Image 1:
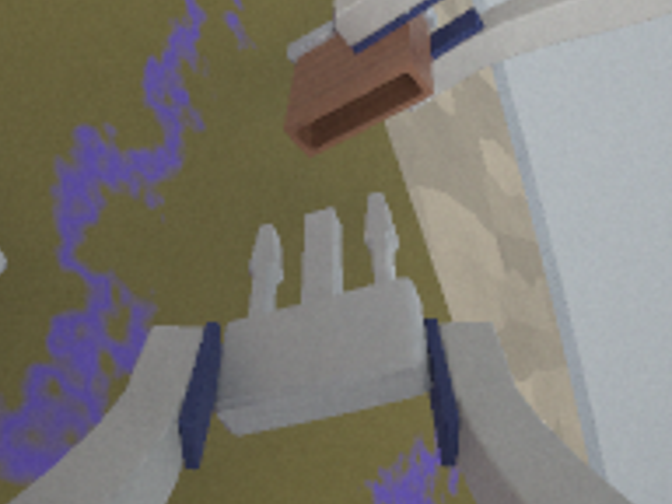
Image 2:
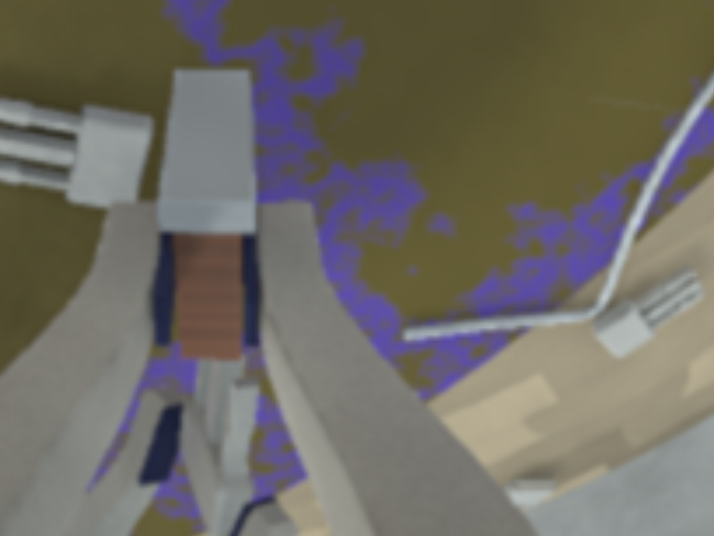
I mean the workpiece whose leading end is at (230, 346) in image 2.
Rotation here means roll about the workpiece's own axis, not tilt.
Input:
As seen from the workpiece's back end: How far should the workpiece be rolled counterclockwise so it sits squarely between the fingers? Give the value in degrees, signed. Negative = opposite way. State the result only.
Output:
-18
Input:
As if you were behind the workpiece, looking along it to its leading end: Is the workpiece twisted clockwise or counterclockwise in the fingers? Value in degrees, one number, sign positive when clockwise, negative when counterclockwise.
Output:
-18
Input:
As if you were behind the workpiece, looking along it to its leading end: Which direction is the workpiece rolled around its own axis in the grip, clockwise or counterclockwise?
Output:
counterclockwise
